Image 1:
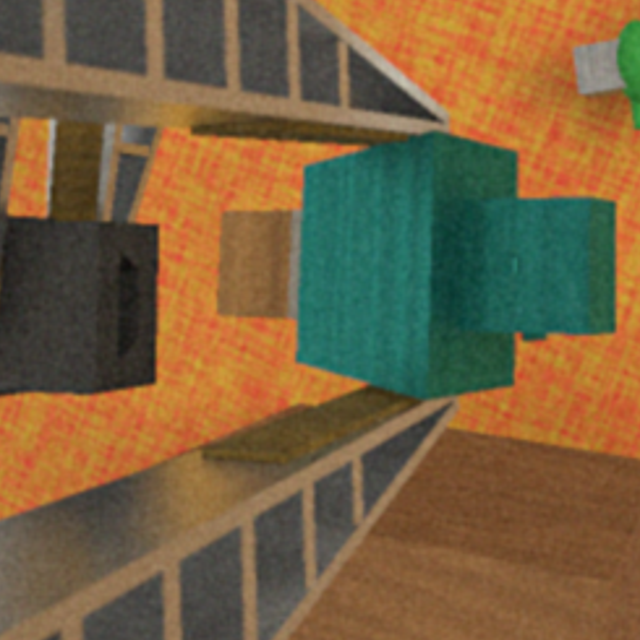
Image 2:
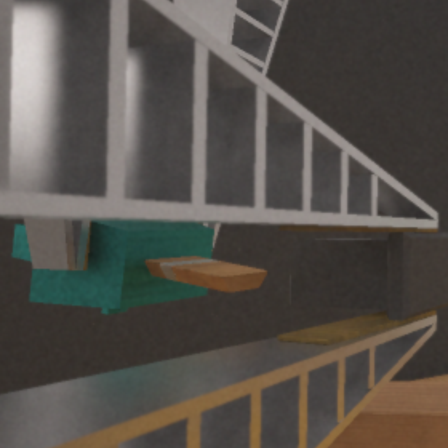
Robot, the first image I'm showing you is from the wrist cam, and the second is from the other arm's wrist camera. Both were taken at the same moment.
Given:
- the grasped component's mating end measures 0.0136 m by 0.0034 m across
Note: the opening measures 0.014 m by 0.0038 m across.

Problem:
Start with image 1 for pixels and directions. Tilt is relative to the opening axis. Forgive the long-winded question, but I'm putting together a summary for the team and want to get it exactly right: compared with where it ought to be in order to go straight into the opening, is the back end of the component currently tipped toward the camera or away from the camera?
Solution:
Toward
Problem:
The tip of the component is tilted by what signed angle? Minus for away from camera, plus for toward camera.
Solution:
-8°
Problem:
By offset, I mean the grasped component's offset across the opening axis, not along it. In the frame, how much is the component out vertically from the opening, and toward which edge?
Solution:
5 mm, toward the top edge
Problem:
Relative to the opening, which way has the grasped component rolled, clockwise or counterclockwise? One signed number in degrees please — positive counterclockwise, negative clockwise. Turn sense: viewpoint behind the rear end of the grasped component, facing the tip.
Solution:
-2
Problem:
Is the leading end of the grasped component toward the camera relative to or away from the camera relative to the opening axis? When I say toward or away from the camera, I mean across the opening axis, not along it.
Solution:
Away
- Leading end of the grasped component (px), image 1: (227, 263)
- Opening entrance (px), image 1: (128, 305)
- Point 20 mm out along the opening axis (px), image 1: (255, 306)
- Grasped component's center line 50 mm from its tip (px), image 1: (570, 265)
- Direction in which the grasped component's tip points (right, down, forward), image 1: [-0.88, 0.04, 0.47]
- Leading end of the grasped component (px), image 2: (246, 281)
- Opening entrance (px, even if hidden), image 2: (321, 268)
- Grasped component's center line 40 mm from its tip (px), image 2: (93, 249)
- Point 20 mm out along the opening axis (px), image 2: (237, 265)
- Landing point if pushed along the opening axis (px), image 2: (306, 284)
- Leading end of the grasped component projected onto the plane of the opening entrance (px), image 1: (144, 264)
